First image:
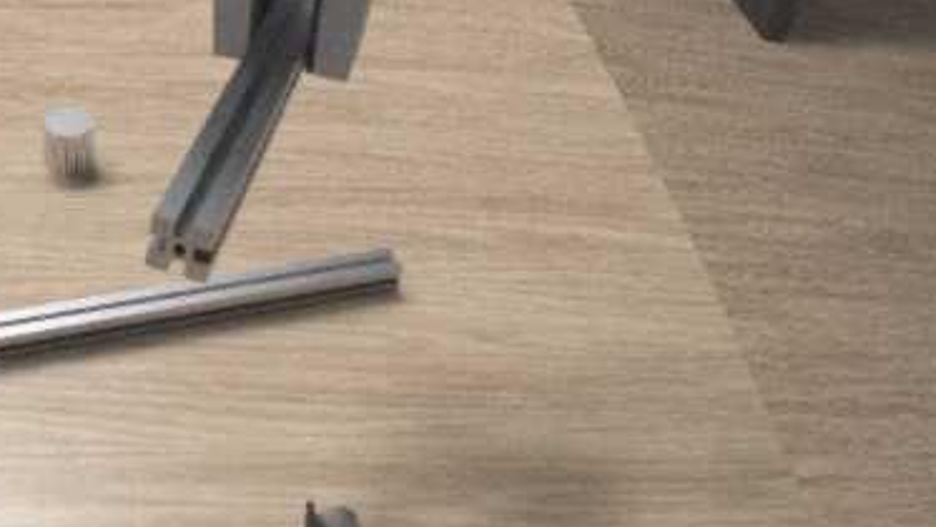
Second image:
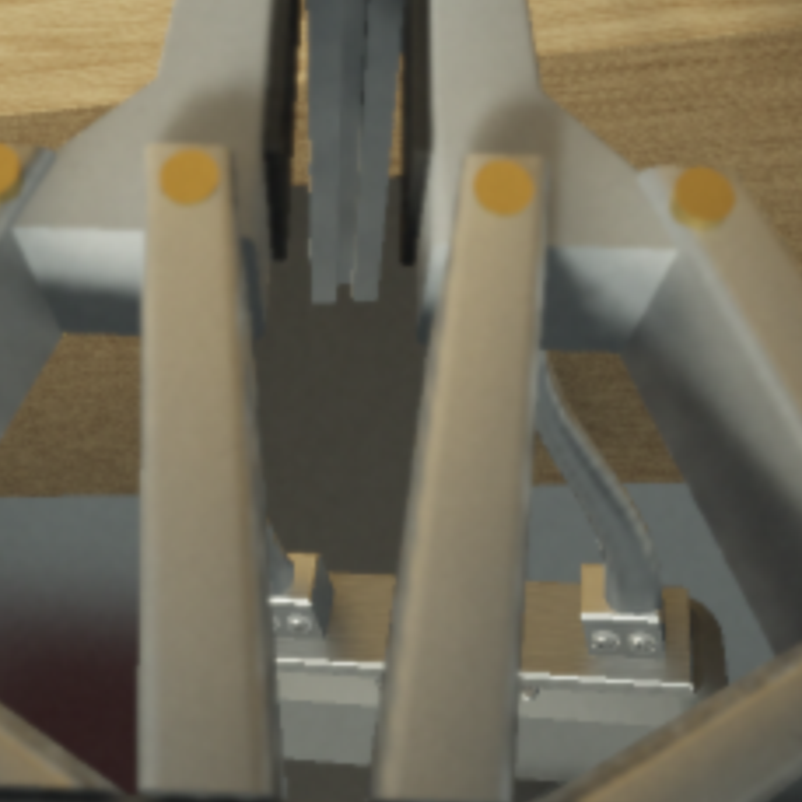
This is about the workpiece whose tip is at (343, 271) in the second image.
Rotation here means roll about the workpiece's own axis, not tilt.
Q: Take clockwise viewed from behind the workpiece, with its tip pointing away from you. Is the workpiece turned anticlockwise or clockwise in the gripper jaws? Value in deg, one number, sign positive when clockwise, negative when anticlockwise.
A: -4.4
